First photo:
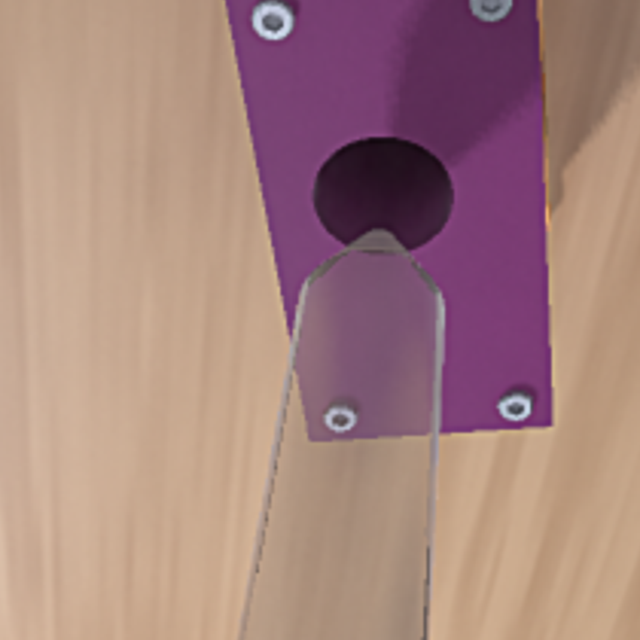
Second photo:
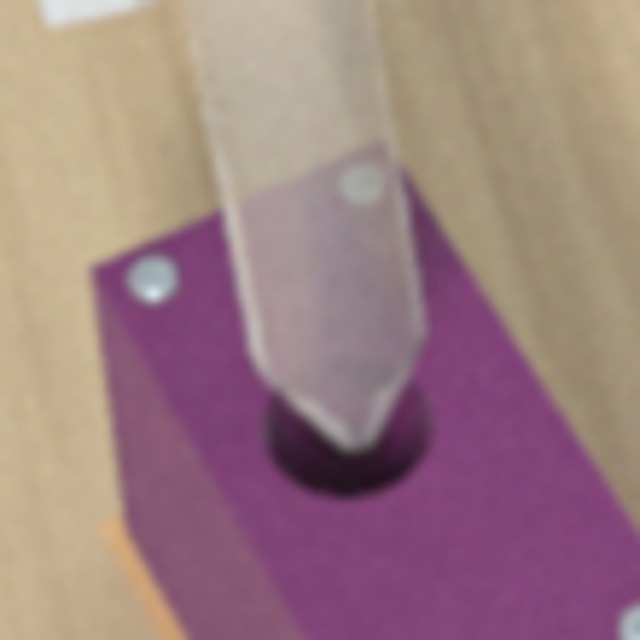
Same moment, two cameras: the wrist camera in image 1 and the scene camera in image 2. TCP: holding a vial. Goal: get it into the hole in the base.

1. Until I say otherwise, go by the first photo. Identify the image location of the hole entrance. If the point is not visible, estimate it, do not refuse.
[383, 197]

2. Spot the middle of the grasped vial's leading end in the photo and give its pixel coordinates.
[379, 244]

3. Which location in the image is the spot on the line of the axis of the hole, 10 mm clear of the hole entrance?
[381, 242]

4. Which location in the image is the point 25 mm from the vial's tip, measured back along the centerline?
[366, 353]

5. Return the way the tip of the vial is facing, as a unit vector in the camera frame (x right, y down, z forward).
[0.05, -0.63, 0.78]

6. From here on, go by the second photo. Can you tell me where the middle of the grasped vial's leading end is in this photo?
[355, 431]

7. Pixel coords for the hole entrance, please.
[347, 426]

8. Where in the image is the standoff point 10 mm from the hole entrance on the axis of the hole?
[343, 372]

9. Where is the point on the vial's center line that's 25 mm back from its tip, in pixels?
[328, 280]

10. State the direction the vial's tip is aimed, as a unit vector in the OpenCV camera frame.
[0.13, 0.75, 0.65]

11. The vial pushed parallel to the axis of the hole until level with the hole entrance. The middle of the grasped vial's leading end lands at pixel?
[357, 456]

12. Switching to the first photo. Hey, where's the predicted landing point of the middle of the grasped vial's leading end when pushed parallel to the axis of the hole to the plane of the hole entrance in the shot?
[379, 222]

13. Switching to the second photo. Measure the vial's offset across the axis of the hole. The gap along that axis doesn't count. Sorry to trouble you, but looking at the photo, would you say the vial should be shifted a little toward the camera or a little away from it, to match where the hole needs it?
away

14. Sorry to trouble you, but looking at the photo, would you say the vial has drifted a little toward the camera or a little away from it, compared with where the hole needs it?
toward

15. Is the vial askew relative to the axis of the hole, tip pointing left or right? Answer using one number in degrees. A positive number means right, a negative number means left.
4

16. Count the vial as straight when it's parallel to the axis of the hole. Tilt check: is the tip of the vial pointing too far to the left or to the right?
right

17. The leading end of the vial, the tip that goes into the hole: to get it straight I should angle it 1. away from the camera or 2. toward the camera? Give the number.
1

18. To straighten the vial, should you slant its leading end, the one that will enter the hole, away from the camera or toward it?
away

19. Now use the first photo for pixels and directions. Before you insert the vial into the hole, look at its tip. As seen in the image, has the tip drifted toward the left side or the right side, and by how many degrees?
The right side, 2 degrees

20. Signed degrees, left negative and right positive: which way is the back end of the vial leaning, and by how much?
-2°
